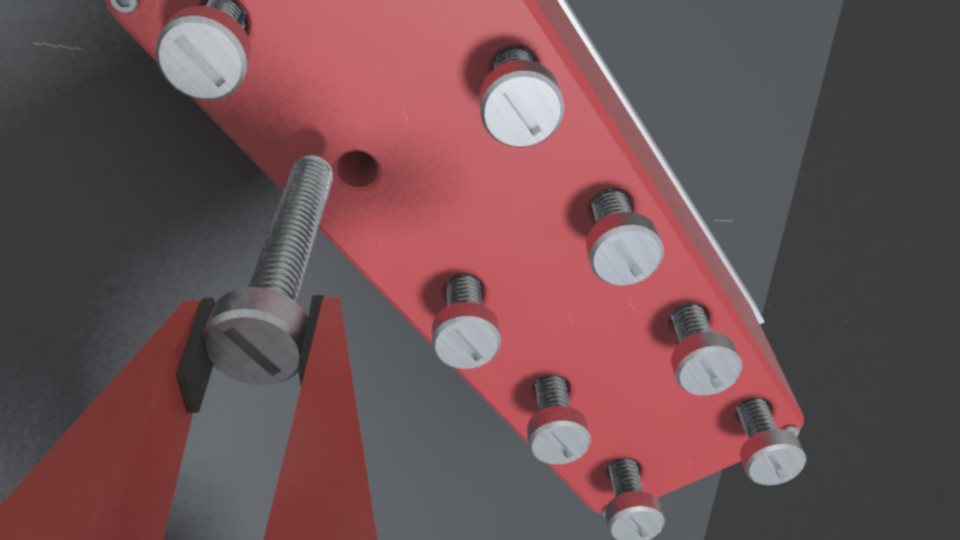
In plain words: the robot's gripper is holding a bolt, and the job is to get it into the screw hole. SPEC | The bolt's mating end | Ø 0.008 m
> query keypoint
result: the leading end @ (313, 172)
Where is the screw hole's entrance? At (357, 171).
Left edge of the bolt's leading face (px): (293, 167)
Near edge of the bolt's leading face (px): (316, 155)
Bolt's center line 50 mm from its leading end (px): (254, 346)
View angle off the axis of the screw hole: 30.1°
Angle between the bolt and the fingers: 3.6°
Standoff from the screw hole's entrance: 13.4 mm
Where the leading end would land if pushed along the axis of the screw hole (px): (320, 139)
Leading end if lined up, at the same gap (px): (352, 204)

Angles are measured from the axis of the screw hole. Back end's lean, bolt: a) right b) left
b

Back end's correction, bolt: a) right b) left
a

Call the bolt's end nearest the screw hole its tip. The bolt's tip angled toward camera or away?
toward

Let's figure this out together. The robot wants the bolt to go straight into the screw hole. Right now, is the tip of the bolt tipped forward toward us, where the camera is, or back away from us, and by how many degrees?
Forward toward us, 1.9 degrees.

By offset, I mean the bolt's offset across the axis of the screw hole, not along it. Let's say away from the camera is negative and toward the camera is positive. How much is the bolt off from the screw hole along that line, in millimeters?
+5.6 mm

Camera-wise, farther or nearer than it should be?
Nearer
